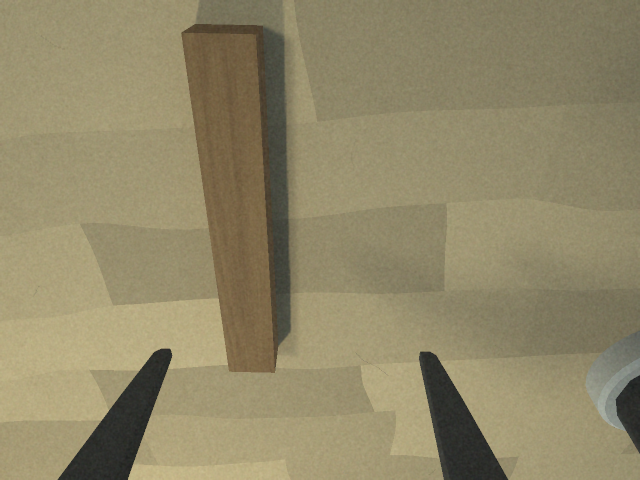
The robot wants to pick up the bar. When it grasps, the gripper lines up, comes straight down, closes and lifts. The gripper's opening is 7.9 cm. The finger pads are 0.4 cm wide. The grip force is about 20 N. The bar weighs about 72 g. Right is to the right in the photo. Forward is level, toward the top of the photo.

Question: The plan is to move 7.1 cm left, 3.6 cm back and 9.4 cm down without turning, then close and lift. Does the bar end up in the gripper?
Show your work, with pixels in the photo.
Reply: Open fingertips: [103, 264] and [249, 265]
Their height above the table: 1.5 cm
Way in: a finger hits the bar at [248, 275].
Answer: No
